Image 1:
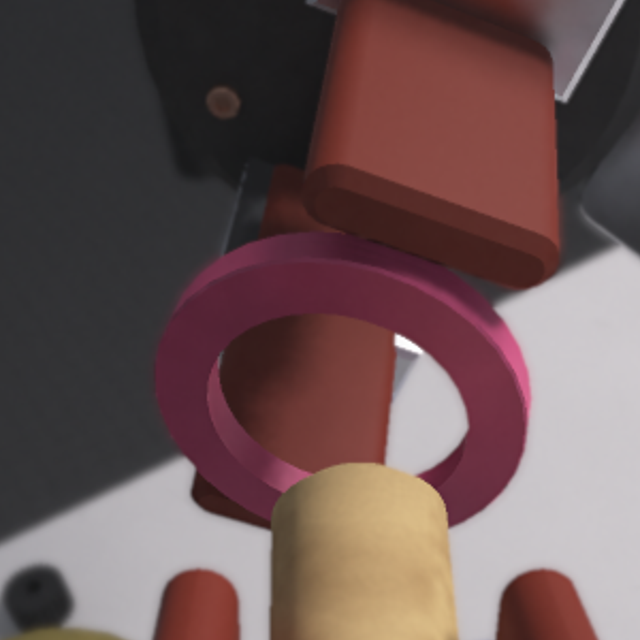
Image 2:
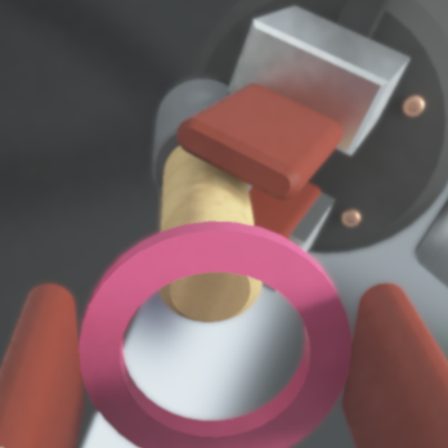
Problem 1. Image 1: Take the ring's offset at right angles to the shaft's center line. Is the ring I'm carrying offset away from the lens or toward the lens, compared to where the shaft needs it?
It's offset toward the lens.
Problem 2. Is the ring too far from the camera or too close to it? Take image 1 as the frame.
Too close to the camera, by 1.0 mm.
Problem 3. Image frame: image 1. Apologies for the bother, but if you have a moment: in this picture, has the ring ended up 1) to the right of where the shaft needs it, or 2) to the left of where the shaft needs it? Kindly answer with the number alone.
2
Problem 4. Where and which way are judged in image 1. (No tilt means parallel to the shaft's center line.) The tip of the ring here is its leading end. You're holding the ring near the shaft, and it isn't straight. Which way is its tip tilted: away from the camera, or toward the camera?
toward
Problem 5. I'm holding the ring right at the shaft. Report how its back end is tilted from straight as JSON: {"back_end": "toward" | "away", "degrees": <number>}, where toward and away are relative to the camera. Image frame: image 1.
{"back_end": "away", "degrees": 5}
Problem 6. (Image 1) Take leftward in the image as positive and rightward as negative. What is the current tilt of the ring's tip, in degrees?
13°
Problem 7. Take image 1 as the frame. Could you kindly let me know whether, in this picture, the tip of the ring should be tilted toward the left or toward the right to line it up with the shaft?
The tip should be tilted toward the right.
